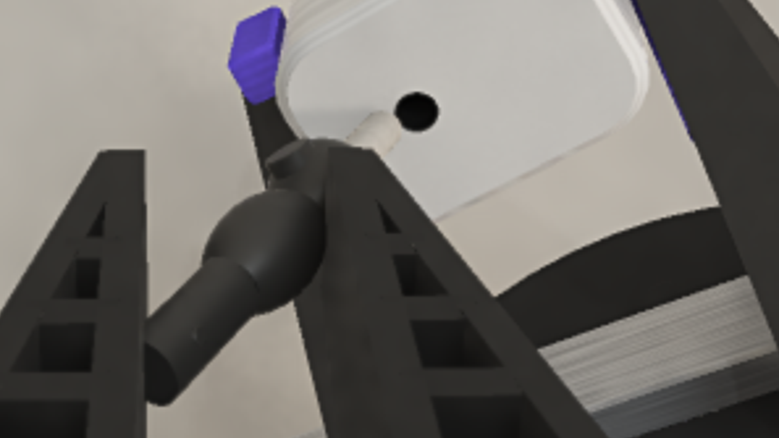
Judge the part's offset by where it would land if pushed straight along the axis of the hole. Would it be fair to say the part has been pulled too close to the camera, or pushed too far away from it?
pushed
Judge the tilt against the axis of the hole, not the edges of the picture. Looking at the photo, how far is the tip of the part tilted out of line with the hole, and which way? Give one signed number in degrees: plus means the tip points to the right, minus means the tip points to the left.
21°
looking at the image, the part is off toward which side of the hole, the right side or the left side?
the left side
